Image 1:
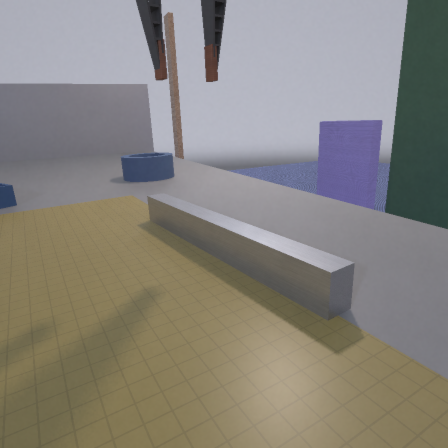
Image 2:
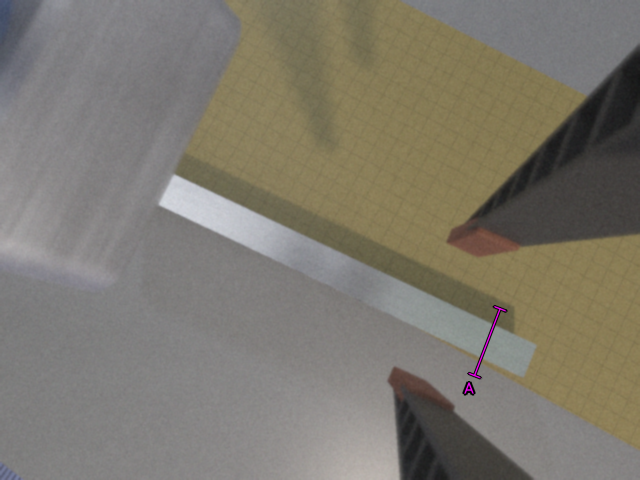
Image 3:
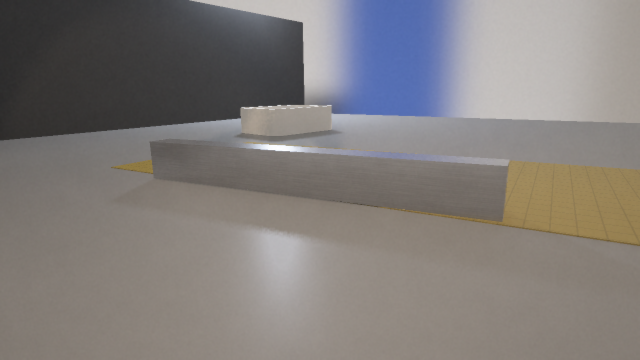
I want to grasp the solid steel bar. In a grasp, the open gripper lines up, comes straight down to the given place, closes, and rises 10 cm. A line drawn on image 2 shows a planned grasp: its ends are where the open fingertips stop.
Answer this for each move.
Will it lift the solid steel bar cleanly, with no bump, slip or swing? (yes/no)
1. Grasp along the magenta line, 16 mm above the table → no
